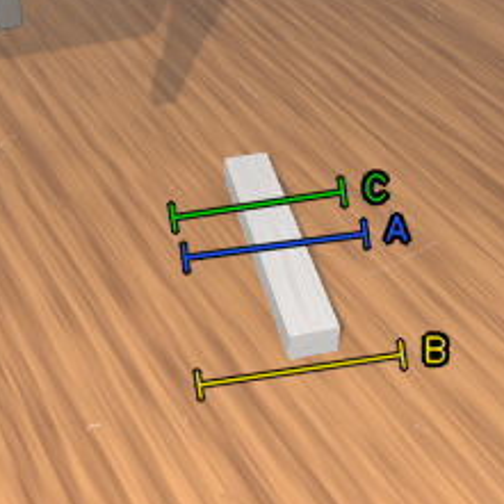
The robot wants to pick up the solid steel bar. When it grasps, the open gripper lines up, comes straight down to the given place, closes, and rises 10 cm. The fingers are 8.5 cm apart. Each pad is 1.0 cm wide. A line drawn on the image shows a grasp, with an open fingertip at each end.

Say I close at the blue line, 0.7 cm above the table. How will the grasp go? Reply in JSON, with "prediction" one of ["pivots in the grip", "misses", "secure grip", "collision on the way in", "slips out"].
{"prediction": "secure grip"}
